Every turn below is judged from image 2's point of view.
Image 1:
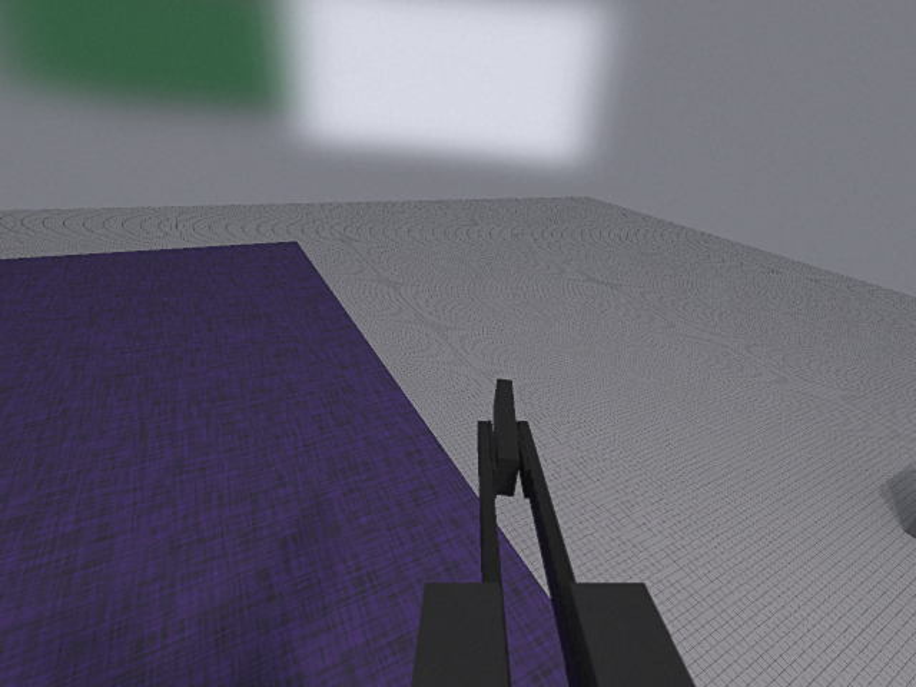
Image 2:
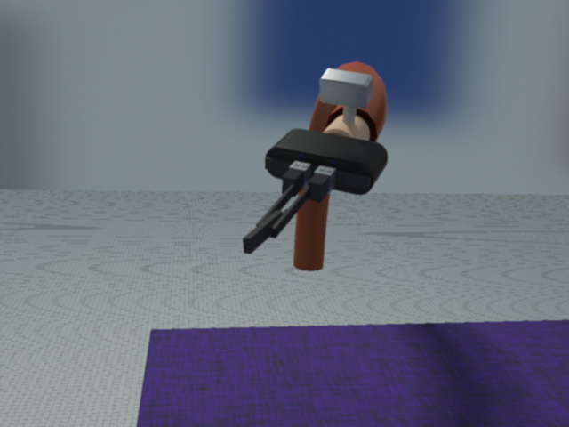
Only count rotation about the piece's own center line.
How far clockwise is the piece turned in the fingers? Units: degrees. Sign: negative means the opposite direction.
-7
